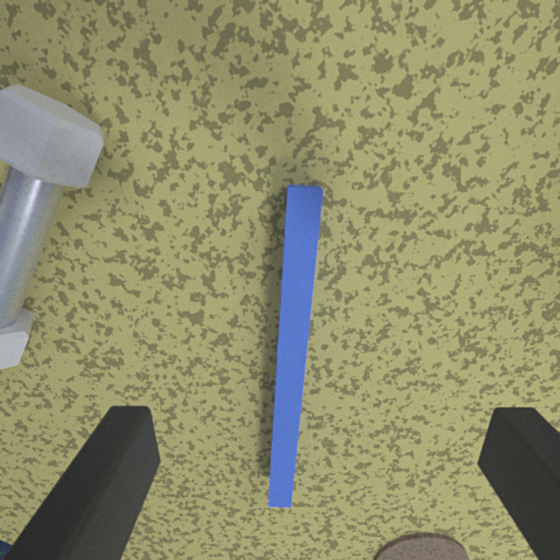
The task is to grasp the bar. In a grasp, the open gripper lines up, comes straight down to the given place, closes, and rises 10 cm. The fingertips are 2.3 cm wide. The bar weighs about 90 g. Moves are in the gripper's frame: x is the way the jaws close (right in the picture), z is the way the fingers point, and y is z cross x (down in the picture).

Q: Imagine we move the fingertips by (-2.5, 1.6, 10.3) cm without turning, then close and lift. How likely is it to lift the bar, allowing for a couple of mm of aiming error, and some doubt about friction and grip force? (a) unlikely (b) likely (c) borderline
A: b

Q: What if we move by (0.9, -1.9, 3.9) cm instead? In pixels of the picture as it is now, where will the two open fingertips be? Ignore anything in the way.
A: (212, 314) and (456, 314)

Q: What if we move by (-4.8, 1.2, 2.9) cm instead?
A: (71, 394) and (309, 395)
